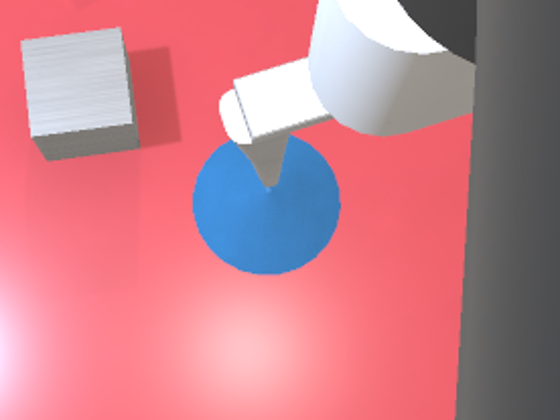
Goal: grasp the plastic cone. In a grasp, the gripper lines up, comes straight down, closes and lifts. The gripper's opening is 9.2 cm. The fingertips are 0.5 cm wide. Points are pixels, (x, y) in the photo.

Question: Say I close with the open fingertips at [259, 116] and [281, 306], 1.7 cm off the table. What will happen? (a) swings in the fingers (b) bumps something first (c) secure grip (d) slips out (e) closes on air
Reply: d
